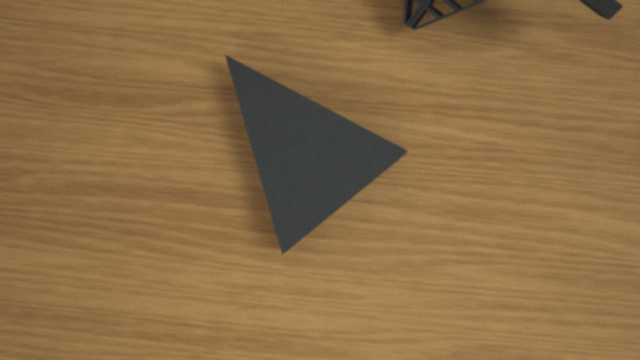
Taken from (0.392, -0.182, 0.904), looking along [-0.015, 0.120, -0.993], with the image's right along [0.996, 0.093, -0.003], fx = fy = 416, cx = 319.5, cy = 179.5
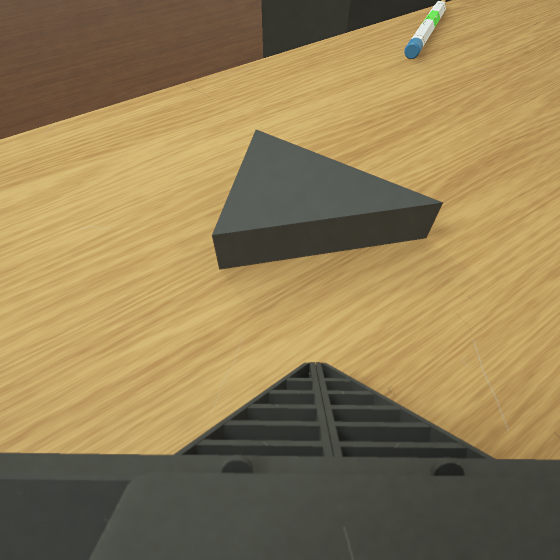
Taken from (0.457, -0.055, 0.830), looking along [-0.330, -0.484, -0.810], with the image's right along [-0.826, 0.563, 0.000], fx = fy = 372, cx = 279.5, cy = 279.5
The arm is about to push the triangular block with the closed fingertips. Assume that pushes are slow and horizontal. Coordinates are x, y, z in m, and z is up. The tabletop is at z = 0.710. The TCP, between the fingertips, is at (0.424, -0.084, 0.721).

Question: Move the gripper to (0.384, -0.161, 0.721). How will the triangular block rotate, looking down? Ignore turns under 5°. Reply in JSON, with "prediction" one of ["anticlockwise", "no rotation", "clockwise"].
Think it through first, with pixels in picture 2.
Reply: The push goes from (314, 378) to (282, 188).
In picture 2, it goes mostly up.
The center of mass is at (301, 203).
The push's line passes left of the center of mass.
Pushing up, left of the center of mass, turns it clockwise.
Answer: {"prediction": "clockwise"}
